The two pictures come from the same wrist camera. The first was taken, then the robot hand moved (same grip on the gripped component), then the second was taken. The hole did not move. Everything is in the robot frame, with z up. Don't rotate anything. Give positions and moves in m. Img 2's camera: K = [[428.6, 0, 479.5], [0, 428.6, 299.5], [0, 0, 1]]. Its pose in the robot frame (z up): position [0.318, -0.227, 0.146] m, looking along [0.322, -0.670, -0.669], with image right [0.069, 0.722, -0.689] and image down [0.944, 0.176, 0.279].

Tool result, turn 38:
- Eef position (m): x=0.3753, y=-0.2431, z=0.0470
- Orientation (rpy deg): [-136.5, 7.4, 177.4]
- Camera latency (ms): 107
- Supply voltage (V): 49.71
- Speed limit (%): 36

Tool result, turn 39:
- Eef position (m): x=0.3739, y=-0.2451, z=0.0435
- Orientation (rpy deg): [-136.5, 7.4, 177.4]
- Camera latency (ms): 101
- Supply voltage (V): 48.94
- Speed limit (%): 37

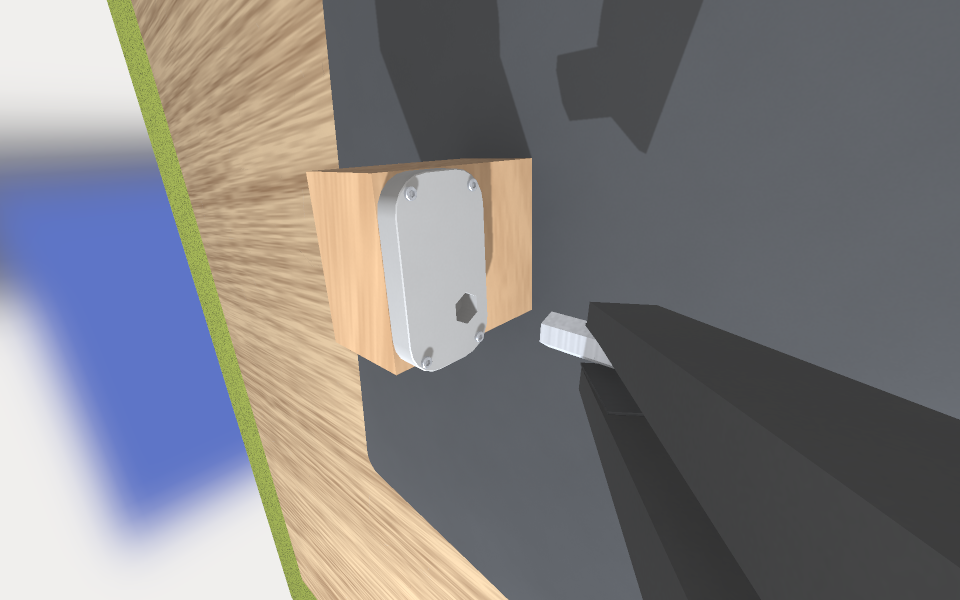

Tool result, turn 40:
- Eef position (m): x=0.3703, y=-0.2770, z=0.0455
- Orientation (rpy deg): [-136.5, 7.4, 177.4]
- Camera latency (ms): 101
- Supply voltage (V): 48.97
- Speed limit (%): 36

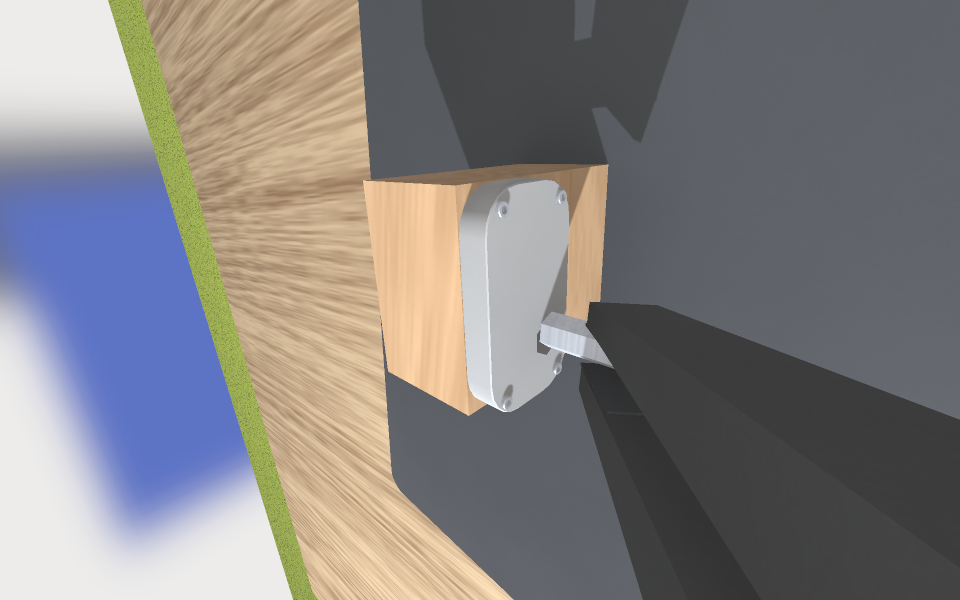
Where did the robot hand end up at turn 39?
x=0.3739, y=-0.2451, z=0.0435

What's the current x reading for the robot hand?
0.3703 m

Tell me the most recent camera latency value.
101 ms
